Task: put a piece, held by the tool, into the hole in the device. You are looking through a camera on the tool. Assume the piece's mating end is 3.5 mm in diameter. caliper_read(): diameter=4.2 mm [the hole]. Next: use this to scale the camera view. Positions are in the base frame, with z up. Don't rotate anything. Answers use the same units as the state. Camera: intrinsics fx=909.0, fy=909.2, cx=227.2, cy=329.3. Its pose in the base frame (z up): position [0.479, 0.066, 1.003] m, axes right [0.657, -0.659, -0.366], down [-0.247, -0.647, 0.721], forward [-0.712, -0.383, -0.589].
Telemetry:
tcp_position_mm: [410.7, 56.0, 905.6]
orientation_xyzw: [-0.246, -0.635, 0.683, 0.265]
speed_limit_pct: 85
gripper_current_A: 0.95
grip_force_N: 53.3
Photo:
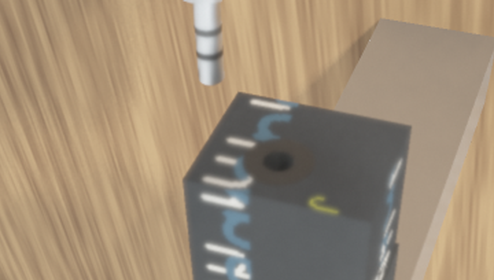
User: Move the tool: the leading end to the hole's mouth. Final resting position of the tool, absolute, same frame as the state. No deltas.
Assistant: [416.2, 43.9, 912.8]
